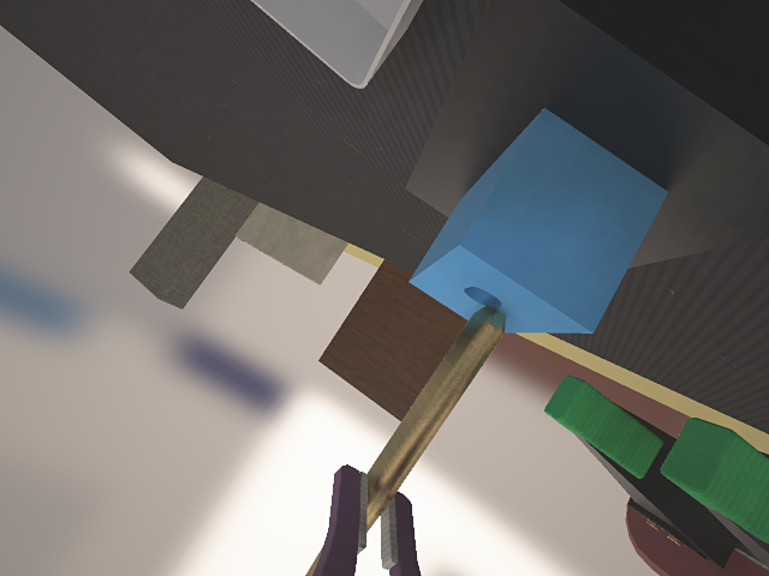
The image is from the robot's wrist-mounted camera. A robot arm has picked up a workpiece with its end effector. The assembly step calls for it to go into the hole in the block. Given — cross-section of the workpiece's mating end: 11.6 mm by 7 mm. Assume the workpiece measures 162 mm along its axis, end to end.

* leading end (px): (496, 310)
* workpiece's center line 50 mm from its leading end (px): (396, 460)
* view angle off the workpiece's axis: 89.3 degrees
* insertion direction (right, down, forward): [0.53, -0.83, 0.16]
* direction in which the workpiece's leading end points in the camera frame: [0.53, -0.84, -0.09]
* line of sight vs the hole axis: 74.8 degrees

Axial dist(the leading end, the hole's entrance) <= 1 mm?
yes
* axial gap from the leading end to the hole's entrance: 1.0 mm
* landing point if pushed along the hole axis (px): (498, 307)

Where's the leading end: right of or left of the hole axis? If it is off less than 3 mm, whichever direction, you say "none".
right

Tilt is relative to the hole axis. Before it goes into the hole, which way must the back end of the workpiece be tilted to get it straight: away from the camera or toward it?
The back end must be tilted 14.0° toward the camera.

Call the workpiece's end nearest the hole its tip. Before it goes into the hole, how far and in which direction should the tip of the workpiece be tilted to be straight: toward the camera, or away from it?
14.0° away from the camera

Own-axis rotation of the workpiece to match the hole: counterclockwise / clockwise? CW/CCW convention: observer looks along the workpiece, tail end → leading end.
counterclockwise

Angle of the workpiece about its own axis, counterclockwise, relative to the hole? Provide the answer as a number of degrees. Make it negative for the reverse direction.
-16.2
